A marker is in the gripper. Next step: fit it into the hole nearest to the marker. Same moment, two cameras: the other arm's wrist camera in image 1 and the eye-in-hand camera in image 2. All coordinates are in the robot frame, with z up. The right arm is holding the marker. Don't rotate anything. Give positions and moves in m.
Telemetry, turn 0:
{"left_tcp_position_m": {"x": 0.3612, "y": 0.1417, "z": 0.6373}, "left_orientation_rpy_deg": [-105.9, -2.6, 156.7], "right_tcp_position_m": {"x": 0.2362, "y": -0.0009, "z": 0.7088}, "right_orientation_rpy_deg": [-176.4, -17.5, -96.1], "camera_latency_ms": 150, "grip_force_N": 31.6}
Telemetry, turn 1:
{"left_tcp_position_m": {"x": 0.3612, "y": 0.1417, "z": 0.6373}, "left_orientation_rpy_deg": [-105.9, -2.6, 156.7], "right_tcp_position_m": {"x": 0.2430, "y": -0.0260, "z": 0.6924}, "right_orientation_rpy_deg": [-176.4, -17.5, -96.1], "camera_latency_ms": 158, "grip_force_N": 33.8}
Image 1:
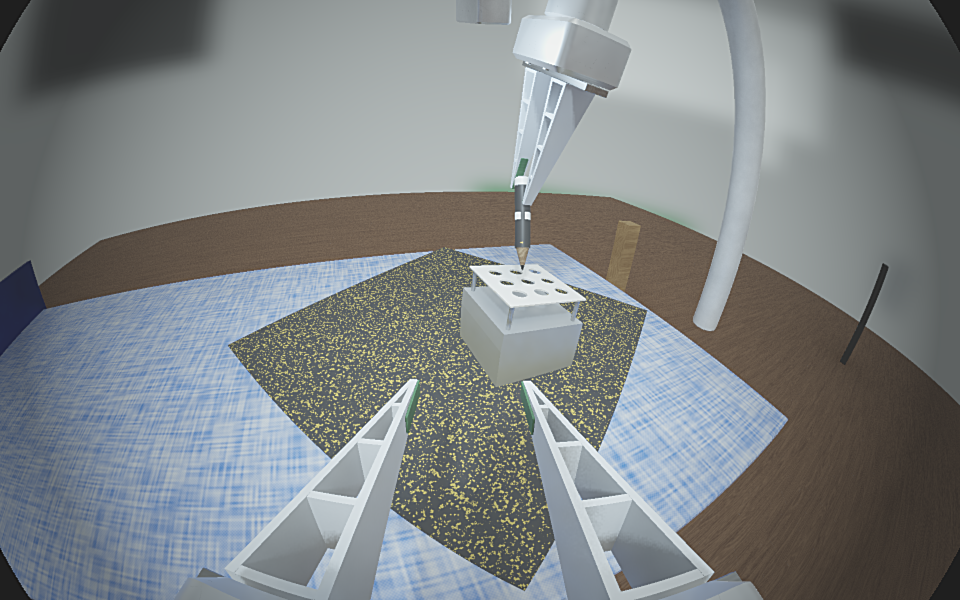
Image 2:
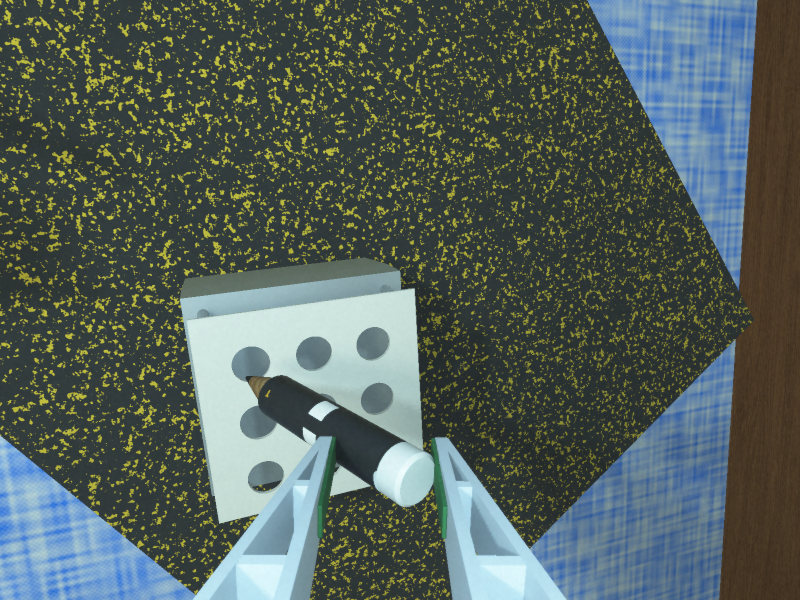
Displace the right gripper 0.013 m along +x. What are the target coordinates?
{"x": 0.2560, "y": -0.0260, "z": 0.6924}
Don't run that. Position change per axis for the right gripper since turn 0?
{"x": 0.0068, "y": -0.0251, "z": -0.0164}
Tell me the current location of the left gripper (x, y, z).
{"x": 0.3612, "y": 0.1417, "z": 0.6373}
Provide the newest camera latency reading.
158 ms
